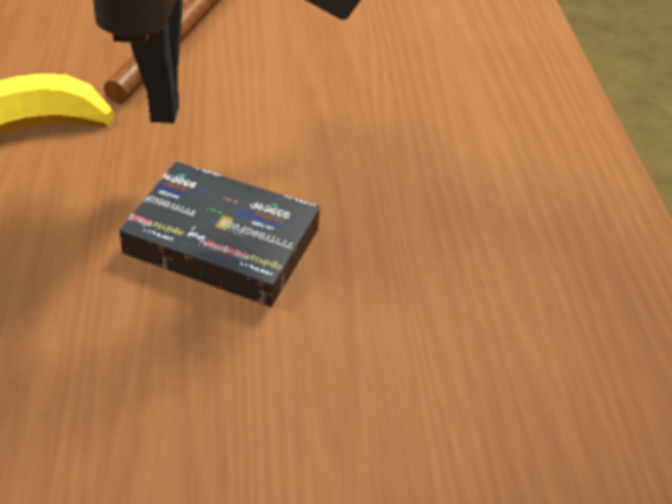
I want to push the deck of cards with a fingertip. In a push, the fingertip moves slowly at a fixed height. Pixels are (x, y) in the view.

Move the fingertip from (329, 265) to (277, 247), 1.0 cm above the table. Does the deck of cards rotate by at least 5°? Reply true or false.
false
